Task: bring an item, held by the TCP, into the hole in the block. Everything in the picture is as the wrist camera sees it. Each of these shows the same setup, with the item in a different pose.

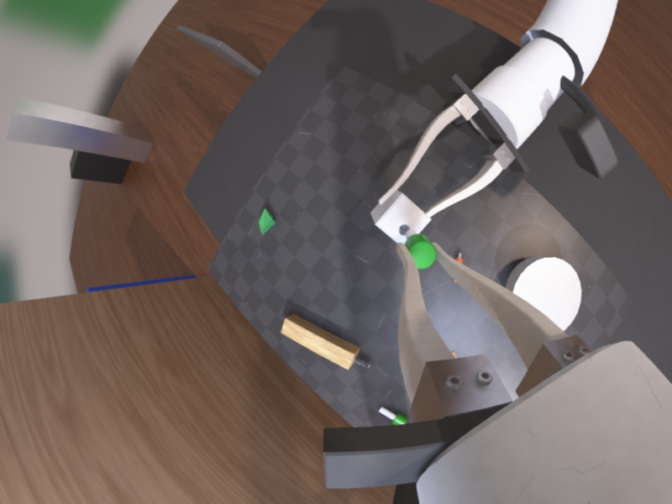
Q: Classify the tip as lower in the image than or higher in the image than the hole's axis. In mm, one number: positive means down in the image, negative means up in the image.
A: +1
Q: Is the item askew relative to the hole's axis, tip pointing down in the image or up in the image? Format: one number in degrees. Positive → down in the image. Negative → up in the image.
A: -2
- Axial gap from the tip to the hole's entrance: 11 mm

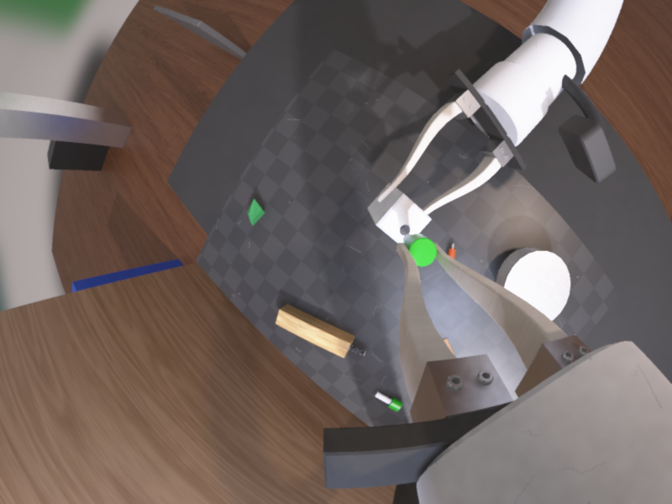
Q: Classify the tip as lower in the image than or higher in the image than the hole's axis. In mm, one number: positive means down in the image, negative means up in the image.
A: +3
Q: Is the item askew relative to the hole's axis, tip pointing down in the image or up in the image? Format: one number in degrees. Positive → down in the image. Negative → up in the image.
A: +11
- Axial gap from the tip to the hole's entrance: 11 mm

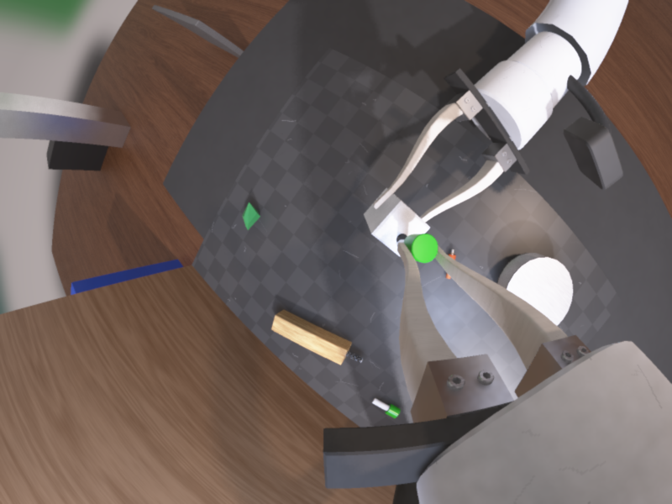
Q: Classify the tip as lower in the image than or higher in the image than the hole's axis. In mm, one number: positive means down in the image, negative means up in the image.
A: +4
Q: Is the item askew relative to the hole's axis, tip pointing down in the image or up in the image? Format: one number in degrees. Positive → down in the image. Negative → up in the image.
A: +20
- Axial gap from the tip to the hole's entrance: 2 mm

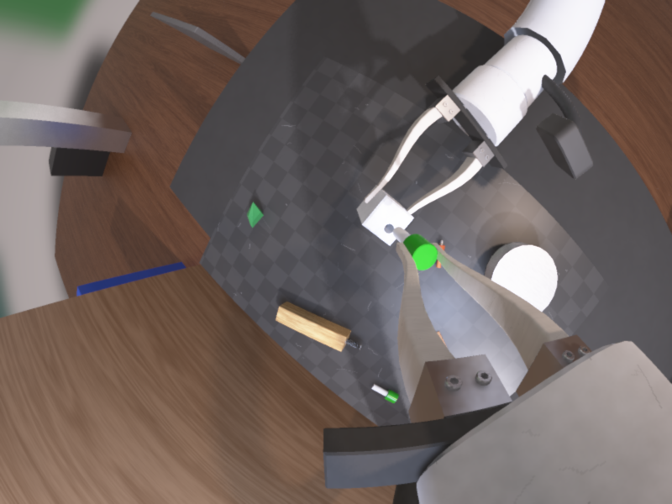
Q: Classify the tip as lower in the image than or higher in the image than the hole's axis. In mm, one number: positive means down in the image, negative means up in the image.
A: -7
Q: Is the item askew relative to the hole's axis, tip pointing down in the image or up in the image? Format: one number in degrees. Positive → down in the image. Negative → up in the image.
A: -1
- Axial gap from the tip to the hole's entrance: 29 mm

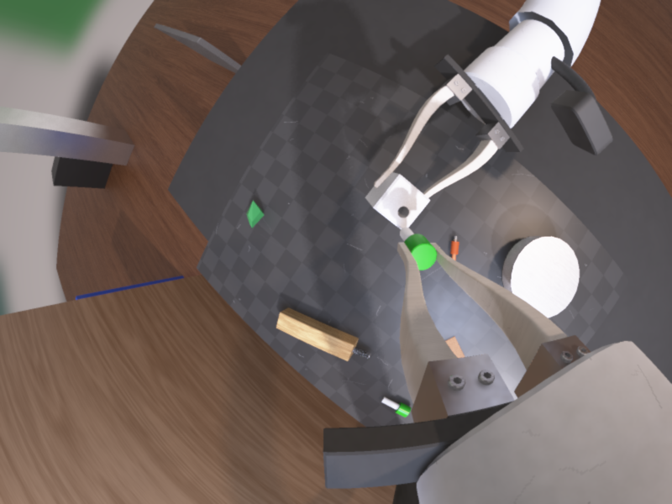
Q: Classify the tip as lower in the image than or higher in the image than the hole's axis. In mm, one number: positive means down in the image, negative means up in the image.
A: +13
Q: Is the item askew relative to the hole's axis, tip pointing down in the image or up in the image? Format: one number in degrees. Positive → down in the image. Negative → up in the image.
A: -4
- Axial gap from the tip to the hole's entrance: 8 mm
